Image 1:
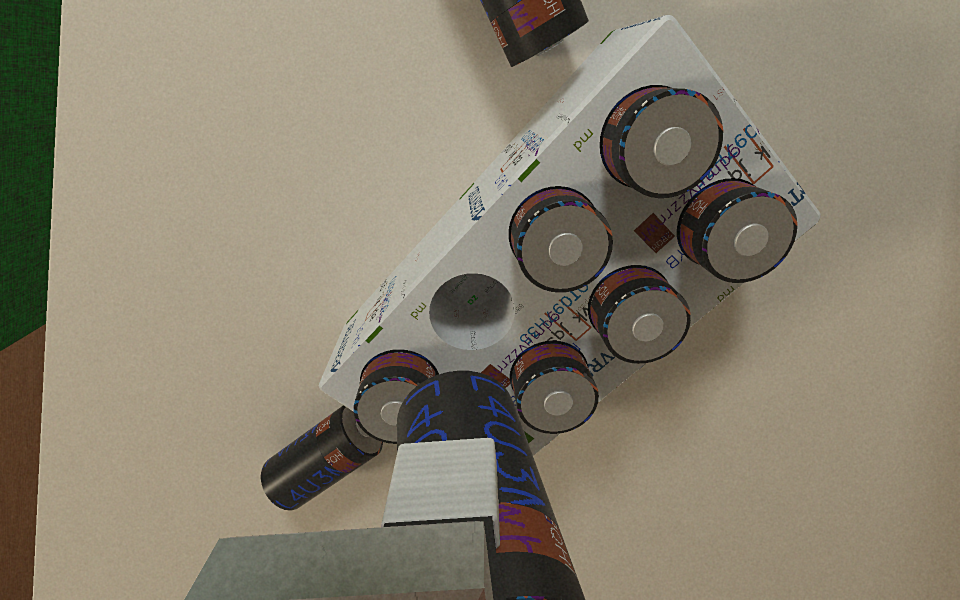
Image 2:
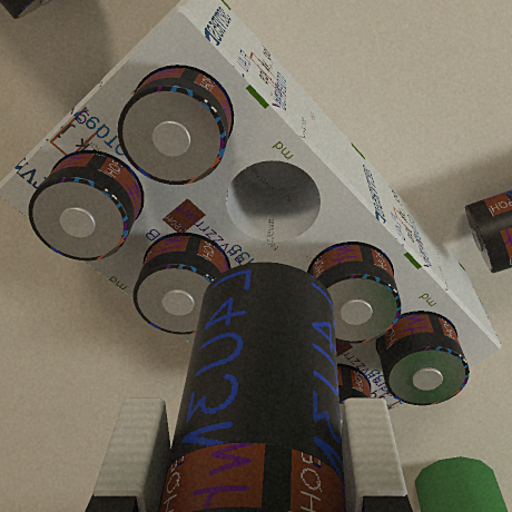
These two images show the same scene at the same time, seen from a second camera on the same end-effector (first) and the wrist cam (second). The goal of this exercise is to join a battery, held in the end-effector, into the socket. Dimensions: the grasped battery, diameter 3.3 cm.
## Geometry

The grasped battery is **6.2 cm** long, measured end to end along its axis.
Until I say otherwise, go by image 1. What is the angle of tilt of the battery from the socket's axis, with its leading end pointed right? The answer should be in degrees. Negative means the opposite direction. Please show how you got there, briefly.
Leading end at (456, 418)
10 mm back along its center line: (461, 444)
If it were straight, that would be at (456, 444)
The difference has a component of 4.3 px right
At about 3.84 px/mm, that's 4.3 / 3.84 = 1.1 mm
Its tail end leans asin(1.1 / 10) = 6° that way, so its leading end points left
Answer: -6
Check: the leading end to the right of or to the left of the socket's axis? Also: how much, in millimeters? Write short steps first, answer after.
Leading end at (456, 418), socket at (472, 313)
Gap along the axis ≈ 64.1 mm
Pushed straight in, it lands at (454, 314)
Its miss has a component of 17.4 px left
Scale that way ≈ 2.49 px/mm
Offset = 17.4 / 2.49 = 7.0 mm
Answer: left, 7.0 mm
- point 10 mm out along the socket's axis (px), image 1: (473, 324)
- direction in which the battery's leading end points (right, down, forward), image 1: [-0.17, -0.44, 0.88]
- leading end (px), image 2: (267, 309)
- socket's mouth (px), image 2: (273, 203)
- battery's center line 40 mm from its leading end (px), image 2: (255, 472)
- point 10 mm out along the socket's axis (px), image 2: (272, 217)
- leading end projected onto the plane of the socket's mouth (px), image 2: (273, 186)
